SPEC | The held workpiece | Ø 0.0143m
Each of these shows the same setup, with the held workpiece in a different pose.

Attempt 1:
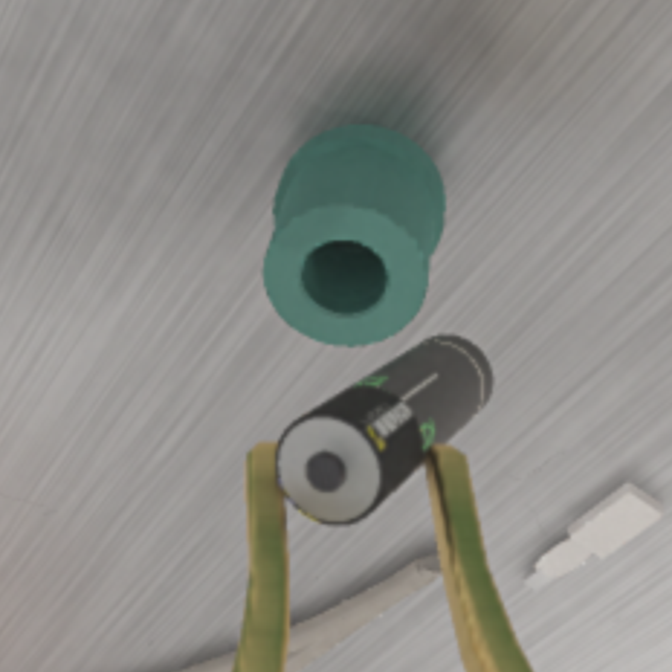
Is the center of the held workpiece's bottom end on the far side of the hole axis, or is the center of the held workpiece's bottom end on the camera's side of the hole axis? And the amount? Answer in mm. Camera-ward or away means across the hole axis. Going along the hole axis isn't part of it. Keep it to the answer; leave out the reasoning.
1 mm to the camera's side
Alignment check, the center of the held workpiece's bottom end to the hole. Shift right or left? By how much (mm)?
20 mm left
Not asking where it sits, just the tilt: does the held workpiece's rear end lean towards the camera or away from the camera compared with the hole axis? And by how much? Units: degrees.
20 degrees towards

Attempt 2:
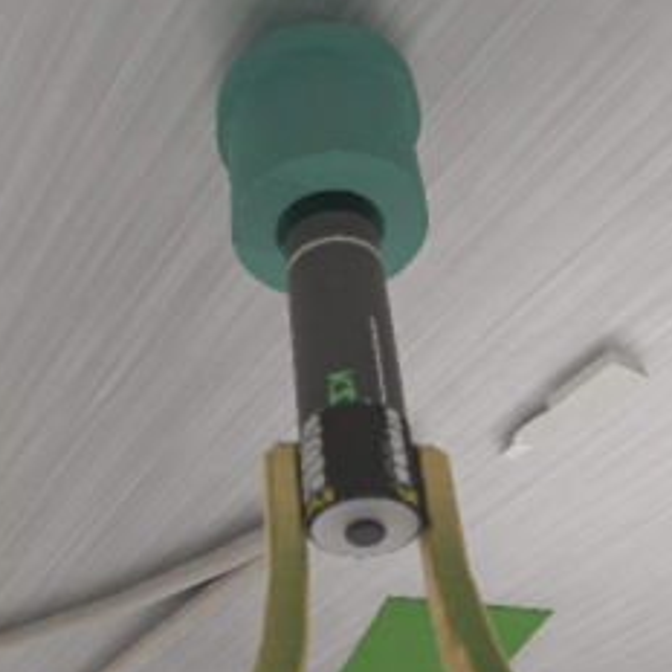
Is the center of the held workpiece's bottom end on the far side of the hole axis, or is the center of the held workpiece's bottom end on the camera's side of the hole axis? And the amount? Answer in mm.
0 mm
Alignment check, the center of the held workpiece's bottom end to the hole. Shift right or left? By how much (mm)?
0 mm
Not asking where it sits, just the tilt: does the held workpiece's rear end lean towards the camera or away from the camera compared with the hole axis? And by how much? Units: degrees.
0 degrees

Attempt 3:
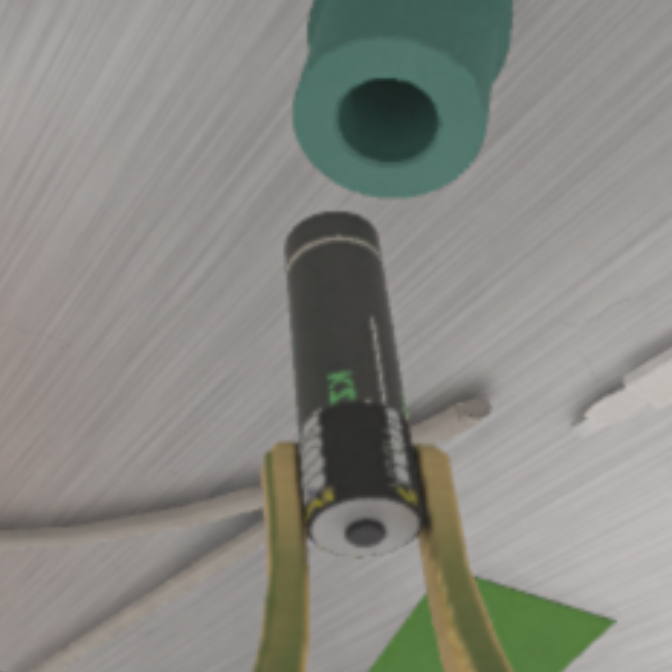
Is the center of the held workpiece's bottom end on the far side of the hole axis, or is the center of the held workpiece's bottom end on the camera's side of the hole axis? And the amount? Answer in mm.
9 mm to the far side
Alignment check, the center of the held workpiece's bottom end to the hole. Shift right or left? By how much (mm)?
4 mm right

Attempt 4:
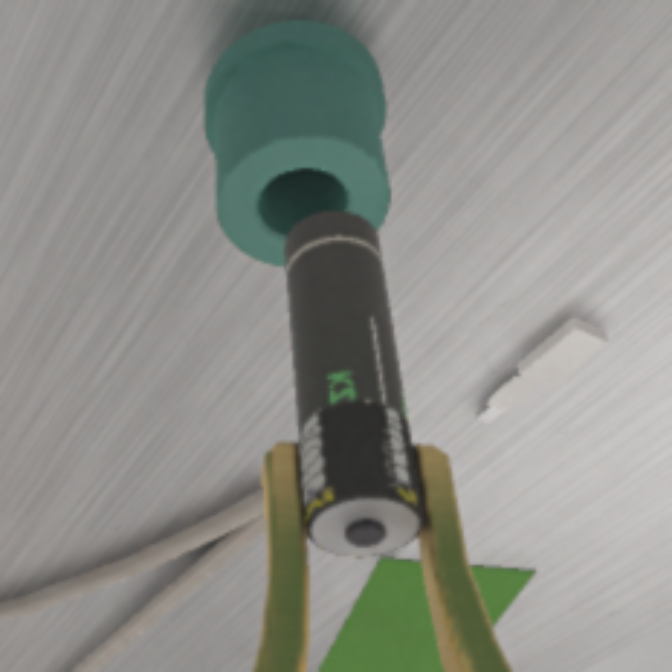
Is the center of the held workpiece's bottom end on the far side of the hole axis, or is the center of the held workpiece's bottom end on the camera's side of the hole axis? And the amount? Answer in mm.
11 mm to the camera's side
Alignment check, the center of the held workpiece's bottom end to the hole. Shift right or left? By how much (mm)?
4 mm left
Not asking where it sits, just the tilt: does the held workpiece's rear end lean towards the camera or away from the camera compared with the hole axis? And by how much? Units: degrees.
0 degrees

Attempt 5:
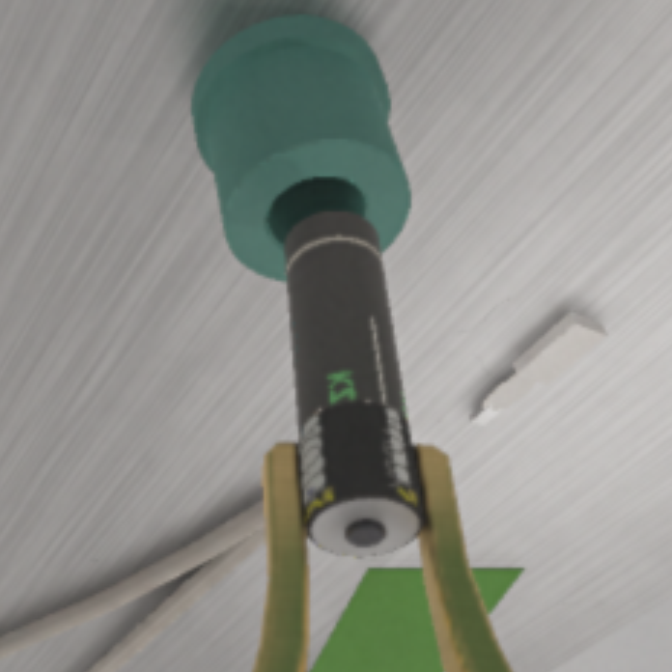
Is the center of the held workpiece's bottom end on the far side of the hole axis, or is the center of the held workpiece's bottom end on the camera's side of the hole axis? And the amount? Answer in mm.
3 mm to the camera's side
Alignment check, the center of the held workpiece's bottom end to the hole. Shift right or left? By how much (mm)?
1 mm left
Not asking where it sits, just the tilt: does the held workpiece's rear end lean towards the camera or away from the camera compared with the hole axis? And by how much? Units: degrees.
2 degrees towards

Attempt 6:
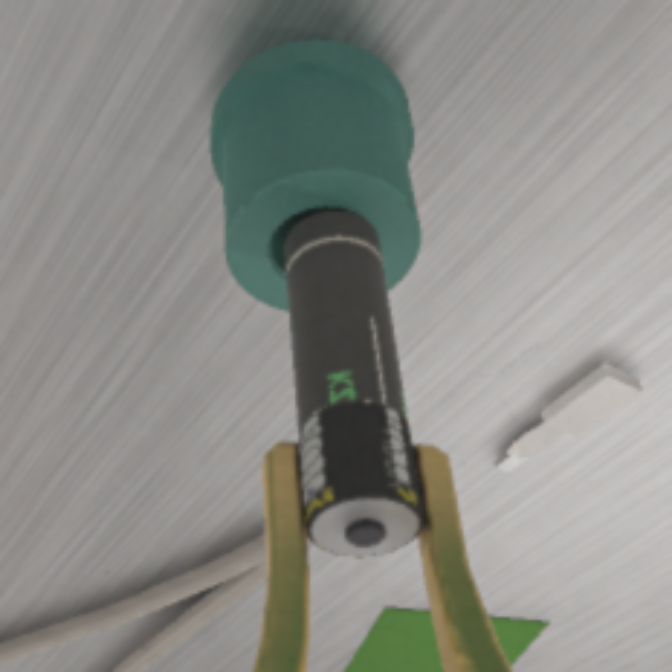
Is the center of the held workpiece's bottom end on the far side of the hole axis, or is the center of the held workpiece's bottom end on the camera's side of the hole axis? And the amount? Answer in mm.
2 mm to the camera's side
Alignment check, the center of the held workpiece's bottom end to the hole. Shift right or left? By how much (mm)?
1 mm left
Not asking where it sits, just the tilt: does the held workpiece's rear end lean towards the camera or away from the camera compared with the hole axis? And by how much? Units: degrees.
0 degrees

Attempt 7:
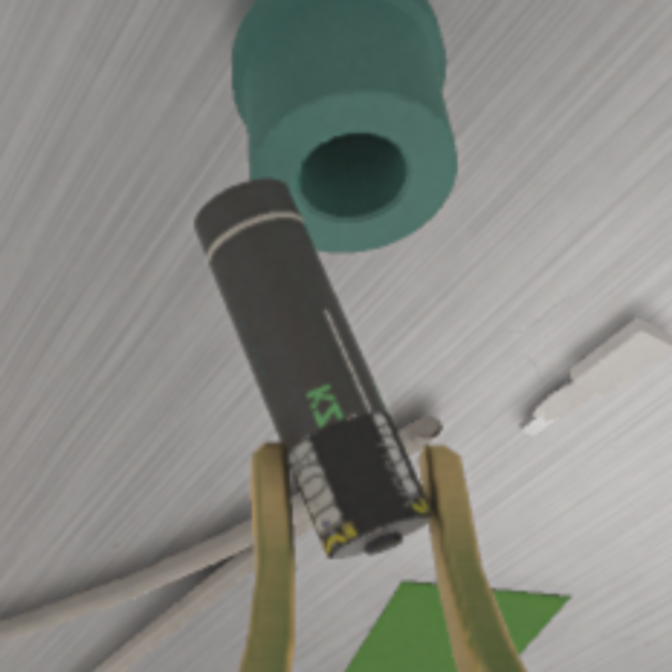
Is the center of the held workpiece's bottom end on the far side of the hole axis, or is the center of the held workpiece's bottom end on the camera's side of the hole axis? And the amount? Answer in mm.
3 mm to the camera's side
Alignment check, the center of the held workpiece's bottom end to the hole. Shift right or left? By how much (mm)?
16 mm right
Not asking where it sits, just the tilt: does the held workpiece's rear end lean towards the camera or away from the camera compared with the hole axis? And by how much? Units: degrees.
22 degrees away

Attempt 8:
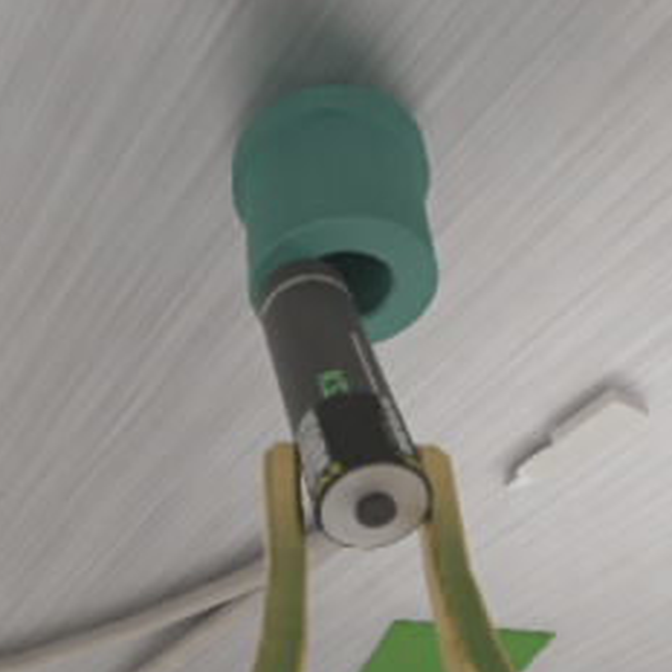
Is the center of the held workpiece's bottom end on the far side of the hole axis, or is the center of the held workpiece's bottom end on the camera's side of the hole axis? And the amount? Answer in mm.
1 mm to the camera's side
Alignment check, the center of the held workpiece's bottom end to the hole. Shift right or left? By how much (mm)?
7 mm right
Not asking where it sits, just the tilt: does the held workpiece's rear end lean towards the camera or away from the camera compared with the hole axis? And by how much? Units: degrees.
15 degrees towards
